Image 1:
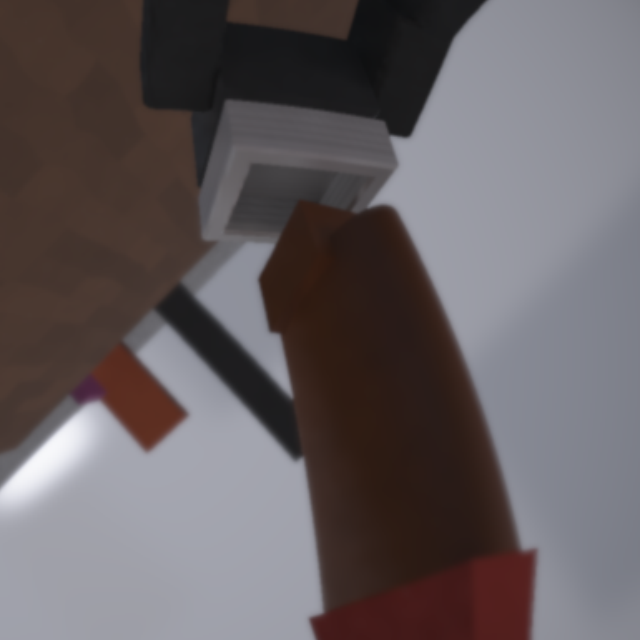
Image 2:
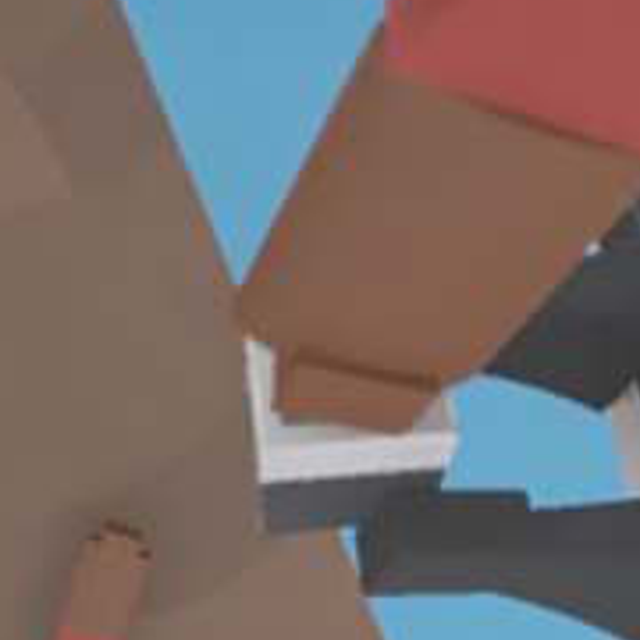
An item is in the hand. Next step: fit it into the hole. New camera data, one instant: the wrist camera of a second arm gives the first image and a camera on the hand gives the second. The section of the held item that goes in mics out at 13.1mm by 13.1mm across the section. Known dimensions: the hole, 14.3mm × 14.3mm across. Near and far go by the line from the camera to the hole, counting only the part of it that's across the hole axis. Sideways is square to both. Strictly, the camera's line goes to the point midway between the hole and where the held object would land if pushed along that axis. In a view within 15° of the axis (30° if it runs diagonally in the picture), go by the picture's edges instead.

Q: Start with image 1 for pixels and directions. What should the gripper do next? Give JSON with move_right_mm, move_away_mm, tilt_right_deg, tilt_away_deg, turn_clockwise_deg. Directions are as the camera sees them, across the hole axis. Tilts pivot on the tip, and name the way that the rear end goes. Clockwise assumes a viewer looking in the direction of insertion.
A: {"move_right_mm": -2.6, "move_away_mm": -3.4, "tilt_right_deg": -7, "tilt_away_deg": 16, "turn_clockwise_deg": -8}
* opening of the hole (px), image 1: [294, 206]
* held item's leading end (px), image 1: [323, 247]
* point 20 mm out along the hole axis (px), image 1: [317, 367]
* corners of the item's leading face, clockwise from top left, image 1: [299, 199], [388, 221], [342, 288], [259, 273]
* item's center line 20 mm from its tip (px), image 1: [368, 389]
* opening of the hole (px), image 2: [348, 357]
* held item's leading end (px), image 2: [336, 369]
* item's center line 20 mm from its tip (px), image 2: [421, 247]
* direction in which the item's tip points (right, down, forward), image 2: [-0.36, 0.41, 0.83]
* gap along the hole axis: 4 mm
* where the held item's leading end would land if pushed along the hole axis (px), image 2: [333, 391]
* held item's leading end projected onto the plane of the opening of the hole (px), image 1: [317, 217]
